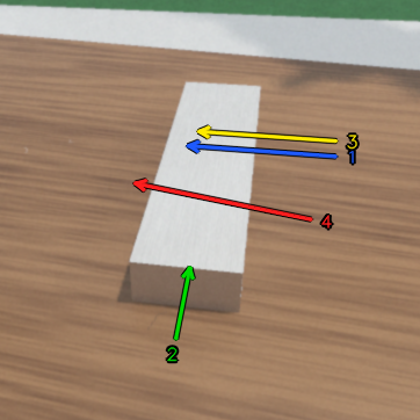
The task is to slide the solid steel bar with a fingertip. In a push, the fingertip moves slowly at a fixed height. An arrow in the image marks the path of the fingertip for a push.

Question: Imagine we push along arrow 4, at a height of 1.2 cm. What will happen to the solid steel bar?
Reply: It slides, and turns clockwise by about 40° (seen from above).
